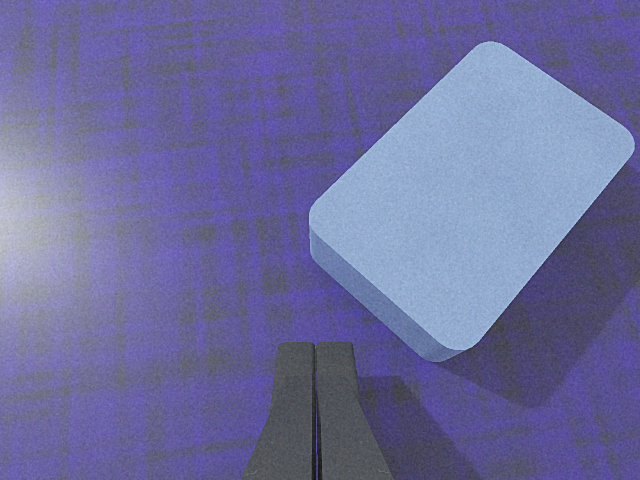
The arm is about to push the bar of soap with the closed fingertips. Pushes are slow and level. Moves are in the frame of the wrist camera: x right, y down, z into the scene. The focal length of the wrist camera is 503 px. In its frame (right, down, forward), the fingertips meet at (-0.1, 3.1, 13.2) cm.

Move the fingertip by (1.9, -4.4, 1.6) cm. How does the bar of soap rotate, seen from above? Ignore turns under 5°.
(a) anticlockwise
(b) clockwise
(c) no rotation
b

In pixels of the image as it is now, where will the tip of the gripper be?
(381, 194)

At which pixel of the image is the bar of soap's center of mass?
(464, 197)
